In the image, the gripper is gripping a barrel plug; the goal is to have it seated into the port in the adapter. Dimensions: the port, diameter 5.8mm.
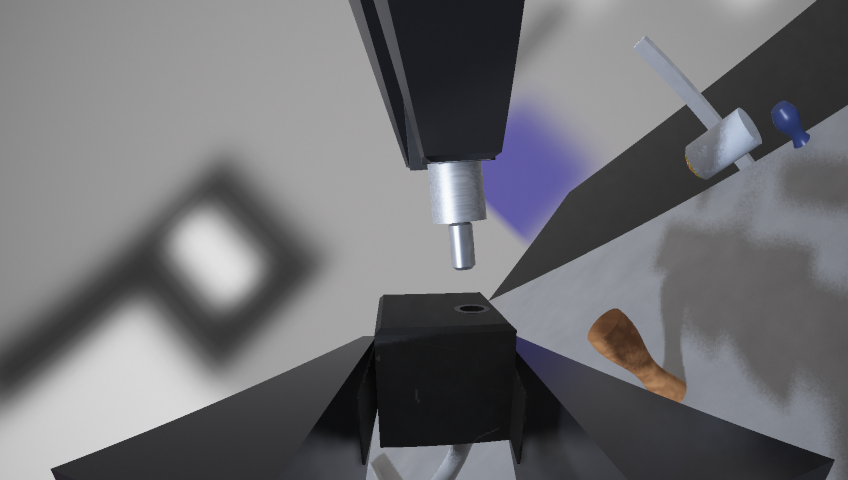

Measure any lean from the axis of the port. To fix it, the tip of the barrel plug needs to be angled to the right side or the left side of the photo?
It needs to be angled to the left side.
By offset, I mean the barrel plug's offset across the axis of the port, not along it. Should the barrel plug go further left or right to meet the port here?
right
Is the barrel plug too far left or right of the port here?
left
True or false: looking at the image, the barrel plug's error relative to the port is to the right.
False
